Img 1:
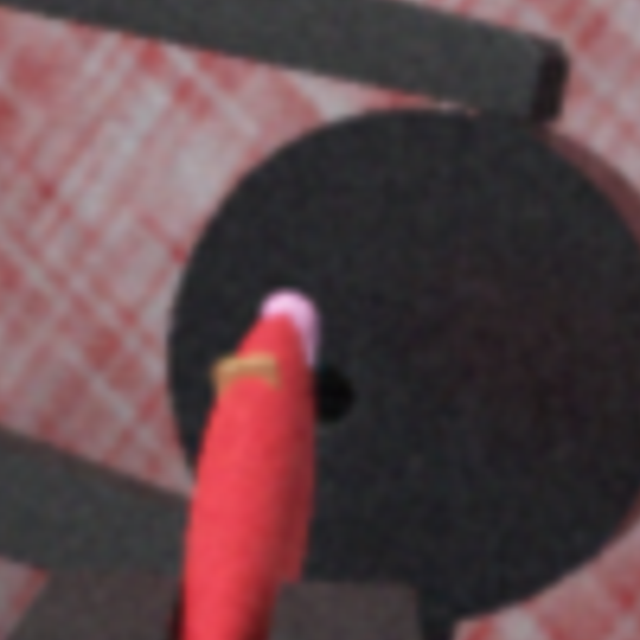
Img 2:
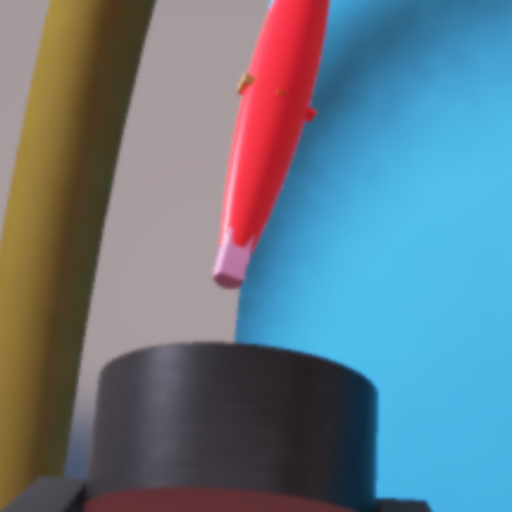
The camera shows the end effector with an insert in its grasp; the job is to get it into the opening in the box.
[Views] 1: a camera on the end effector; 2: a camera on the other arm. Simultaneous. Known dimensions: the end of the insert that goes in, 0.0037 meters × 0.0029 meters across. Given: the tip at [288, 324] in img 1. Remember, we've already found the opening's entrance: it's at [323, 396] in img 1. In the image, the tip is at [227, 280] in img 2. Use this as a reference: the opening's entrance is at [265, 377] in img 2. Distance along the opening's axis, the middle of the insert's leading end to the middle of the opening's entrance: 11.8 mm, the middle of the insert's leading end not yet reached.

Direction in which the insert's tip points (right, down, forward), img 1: [0.05, -0.14, 0.99]
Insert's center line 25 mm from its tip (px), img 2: [267, 133]
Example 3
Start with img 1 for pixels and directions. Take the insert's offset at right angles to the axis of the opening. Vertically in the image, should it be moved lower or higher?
Lower
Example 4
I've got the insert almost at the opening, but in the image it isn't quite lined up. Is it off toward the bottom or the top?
top
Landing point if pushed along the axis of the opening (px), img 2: [220, 373]
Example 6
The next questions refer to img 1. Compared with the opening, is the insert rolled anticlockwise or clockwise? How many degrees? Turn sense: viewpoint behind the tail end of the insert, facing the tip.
Unclear from this view: probably between 13° anticlockwise and 41° anticlockwise. A closer look or another angle would help.
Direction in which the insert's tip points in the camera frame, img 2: [-0.21, 0.79, -0.58]
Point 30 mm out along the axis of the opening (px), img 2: [280, 150]
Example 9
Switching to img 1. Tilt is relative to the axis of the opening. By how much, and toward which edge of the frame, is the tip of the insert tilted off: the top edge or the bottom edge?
10° toward the top edge
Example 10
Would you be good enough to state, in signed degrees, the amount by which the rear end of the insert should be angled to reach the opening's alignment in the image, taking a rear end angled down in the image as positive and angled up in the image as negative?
-10°
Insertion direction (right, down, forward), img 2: [-0.07, 0.92, -0.37]
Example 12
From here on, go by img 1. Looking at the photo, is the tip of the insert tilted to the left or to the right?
To the left.
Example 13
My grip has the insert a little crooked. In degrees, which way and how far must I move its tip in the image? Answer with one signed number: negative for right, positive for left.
-12°
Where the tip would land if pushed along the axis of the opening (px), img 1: [335, 317]
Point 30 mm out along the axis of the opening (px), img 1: [189, 430]
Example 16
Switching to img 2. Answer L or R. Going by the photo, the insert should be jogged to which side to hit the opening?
R
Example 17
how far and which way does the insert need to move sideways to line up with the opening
5.2 mm right
